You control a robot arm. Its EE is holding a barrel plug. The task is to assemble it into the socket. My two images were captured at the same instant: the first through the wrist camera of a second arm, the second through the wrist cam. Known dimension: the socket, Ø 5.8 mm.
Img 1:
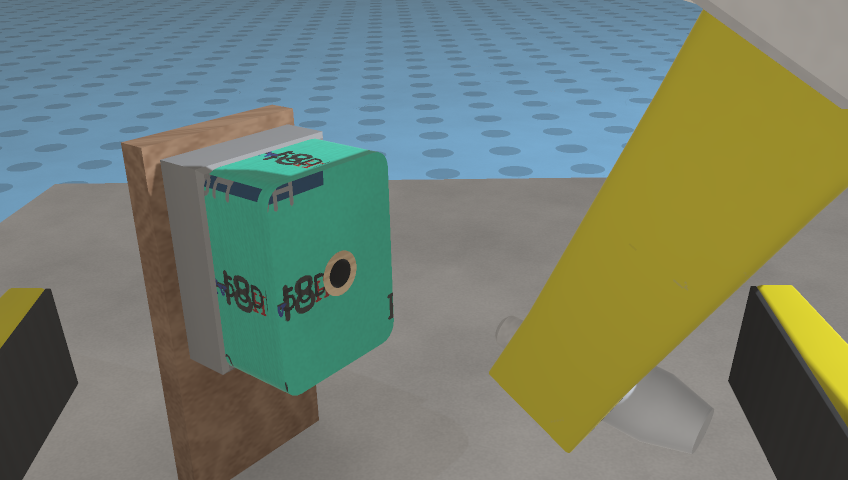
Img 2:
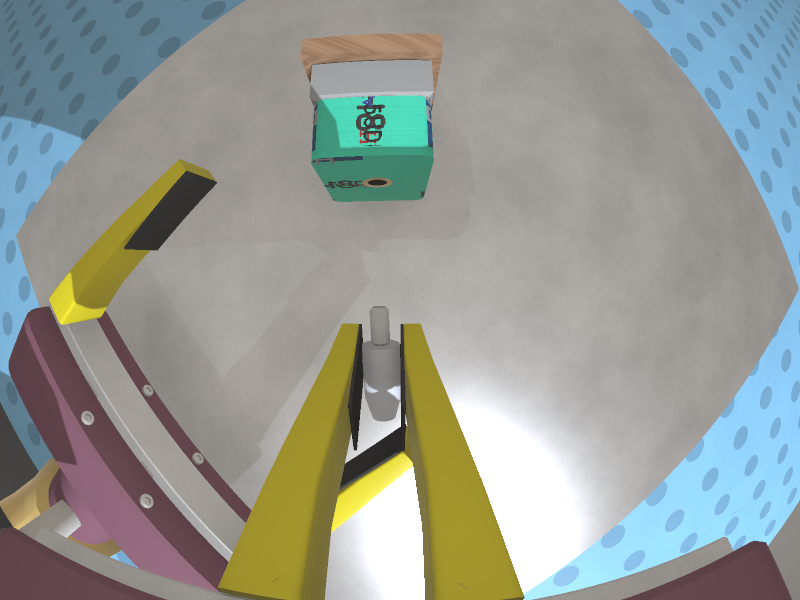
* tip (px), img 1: (501, 328)
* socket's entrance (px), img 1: (340, 273)
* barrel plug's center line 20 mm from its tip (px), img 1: (612, 385)
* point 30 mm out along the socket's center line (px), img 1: (469, 317)
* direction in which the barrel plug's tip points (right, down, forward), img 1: [-0.79, -0.37, 0.49]
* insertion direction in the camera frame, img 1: [-0.79, -0.22, 0.57]
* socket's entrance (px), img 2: (377, 182)
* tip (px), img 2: (379, 307)
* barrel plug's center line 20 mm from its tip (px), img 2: (382, 373)
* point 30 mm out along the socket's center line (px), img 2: (378, 284)
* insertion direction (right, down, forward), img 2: [-0.02, -1.00, 0.00]
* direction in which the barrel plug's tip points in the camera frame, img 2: [-0.04, -0.99, -0.17]
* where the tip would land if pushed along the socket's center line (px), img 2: (377, 182)
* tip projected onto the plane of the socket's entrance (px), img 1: (340, 273)
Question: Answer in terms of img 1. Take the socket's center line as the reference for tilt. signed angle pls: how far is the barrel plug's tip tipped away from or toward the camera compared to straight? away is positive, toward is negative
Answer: -6°
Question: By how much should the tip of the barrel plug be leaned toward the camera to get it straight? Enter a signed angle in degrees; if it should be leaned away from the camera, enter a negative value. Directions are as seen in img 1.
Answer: -6°
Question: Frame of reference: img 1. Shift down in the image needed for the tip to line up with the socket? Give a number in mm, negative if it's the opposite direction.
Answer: 0.0
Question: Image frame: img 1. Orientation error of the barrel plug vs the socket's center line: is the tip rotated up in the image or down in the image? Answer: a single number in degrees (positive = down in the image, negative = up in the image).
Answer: -8
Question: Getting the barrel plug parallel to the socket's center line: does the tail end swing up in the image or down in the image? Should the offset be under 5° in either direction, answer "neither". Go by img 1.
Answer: up
